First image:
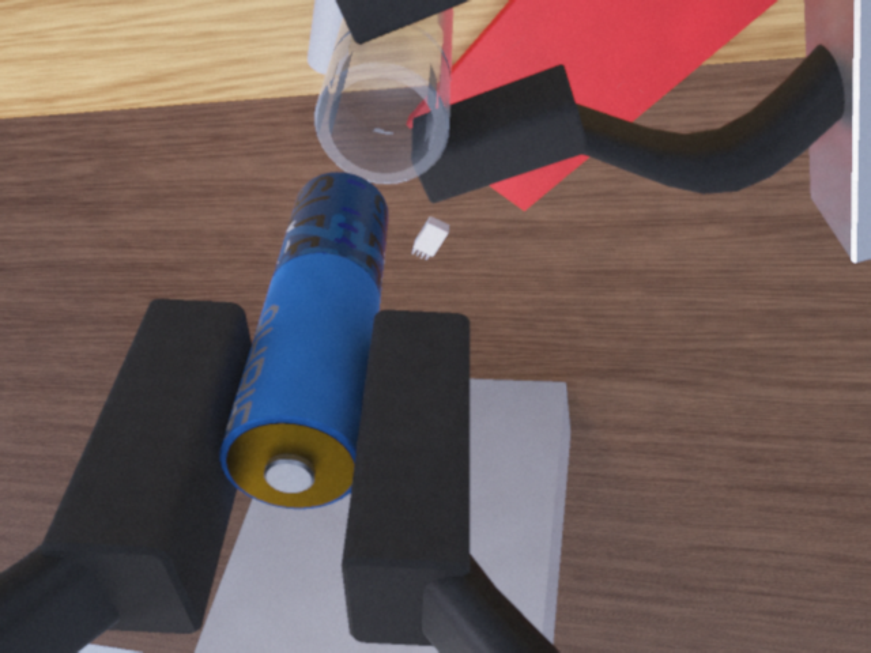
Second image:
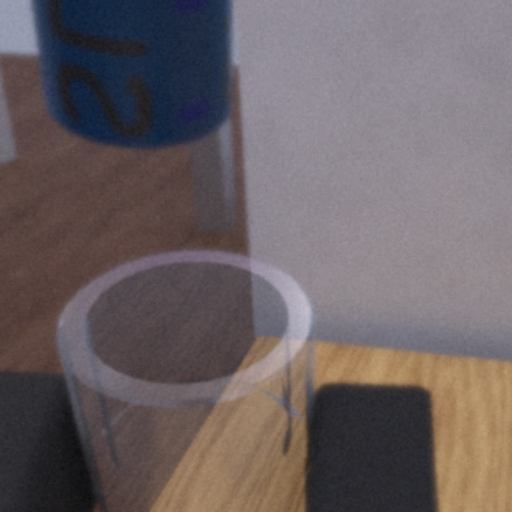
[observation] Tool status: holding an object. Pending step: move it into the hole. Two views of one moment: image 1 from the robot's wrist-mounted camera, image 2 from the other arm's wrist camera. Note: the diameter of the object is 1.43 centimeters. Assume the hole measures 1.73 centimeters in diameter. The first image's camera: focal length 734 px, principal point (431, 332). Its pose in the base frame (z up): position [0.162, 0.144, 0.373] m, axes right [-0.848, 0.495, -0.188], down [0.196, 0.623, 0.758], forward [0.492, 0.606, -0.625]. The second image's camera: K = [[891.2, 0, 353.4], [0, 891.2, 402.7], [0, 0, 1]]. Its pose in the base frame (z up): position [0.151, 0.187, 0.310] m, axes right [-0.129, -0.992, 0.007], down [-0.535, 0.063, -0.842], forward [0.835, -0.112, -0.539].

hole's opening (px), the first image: (381, 128)
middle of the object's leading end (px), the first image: (342, 213)
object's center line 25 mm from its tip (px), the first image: (321, 314)
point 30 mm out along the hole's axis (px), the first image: (362, 244)
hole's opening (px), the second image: (187, 317)
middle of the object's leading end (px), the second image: (140, 104)
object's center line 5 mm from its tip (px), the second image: (136, 42)
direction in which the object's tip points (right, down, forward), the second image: [-0.11, 0.69, 0.72]
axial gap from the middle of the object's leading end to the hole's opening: 16 mm
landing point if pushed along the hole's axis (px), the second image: (163, 272)
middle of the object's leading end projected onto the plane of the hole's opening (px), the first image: (353, 156)

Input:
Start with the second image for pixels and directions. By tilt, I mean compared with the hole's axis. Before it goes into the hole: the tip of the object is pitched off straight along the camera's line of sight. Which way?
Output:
Away from the lens

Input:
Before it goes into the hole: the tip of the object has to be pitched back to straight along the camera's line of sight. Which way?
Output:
Toward the lens

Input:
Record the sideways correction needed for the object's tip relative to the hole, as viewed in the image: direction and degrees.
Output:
Right, 4°

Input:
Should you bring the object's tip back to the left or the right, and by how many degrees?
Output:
The right, 4°

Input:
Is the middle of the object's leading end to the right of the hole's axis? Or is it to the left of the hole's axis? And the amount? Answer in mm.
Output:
2 mm left

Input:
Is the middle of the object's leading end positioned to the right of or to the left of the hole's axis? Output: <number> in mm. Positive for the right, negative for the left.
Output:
-2

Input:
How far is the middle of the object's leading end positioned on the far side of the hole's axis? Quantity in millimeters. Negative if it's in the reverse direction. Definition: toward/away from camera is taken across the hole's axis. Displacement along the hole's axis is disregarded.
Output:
+7

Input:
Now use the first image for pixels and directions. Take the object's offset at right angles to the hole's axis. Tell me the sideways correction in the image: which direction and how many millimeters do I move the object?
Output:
Right, 4 mm

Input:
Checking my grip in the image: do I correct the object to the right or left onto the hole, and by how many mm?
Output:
Right, 4 mm
